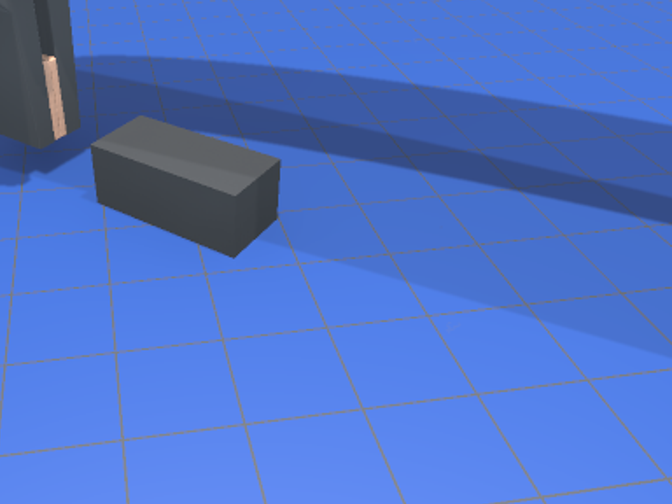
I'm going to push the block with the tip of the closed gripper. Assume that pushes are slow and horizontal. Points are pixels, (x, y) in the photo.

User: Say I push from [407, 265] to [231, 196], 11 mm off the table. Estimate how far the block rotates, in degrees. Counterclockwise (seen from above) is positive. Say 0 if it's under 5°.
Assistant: 0
